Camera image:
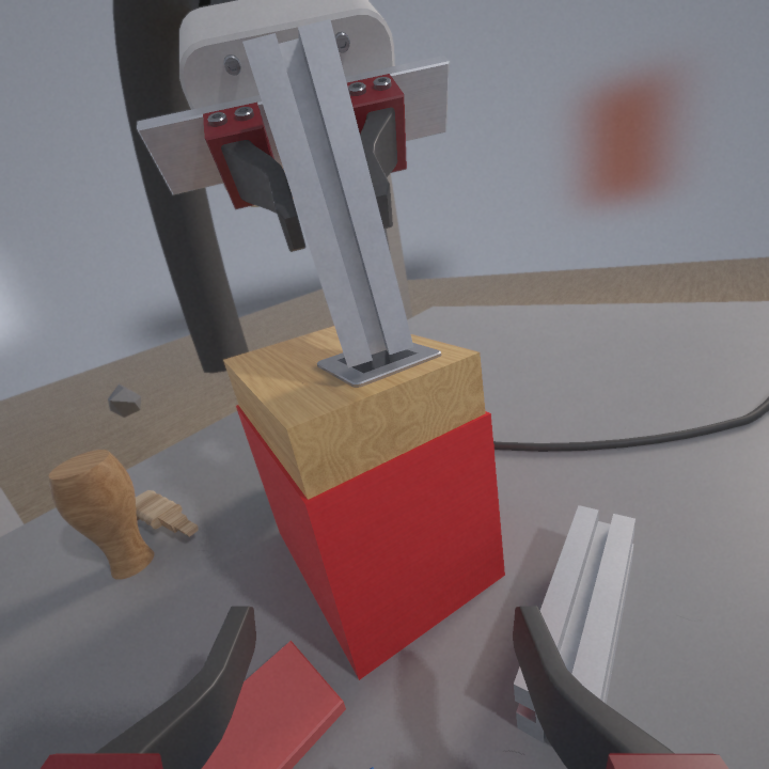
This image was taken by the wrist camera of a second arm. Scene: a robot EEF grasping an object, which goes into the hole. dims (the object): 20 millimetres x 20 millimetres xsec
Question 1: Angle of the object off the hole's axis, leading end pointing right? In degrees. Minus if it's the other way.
5

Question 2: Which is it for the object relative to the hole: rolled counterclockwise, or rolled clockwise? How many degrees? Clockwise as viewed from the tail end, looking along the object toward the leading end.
20° clockwise

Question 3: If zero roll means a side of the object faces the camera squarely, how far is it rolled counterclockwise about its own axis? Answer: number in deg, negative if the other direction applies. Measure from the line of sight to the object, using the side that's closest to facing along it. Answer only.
4

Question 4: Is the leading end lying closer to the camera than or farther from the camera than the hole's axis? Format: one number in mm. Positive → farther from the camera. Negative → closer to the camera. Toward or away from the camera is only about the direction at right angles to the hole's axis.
-11

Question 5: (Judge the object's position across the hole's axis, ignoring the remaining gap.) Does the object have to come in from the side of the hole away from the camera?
No
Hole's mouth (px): x=376, y=356
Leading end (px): x=375, y=348
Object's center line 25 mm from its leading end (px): x=352, y=269
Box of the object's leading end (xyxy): [342, 332, 413, 368]
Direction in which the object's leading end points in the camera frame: [0.26, 0.89, 0.37]
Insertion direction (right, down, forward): [0.17, 0.91, 0.38]
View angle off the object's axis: 74°
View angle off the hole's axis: 72°
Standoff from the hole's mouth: 6 mm
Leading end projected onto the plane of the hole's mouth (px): x=379, y=367
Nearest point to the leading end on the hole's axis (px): x=372, y=339
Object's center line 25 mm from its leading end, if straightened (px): x=360, y=267
